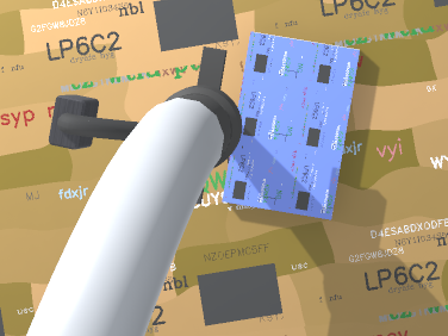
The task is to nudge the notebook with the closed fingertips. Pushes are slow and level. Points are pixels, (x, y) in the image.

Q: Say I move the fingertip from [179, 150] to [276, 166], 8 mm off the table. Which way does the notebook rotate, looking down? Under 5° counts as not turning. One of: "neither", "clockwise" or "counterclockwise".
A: counterclockwise

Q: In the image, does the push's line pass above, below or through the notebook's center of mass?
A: Below it

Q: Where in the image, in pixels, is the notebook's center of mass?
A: [291, 125]

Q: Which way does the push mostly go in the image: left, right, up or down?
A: right
